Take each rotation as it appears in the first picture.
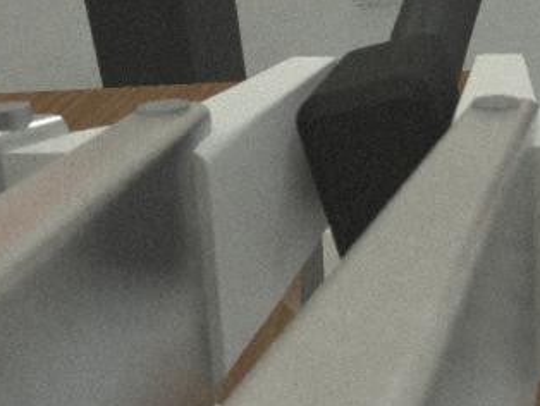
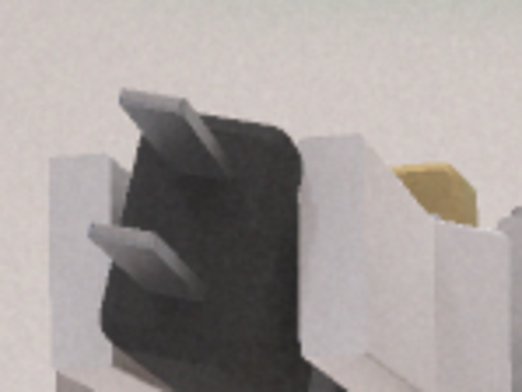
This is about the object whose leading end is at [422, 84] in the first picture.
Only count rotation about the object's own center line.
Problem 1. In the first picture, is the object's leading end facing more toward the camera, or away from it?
away

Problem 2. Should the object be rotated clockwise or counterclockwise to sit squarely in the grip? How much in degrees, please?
clockwise, 13°

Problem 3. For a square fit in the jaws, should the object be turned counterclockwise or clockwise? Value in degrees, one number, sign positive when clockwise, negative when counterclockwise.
+13
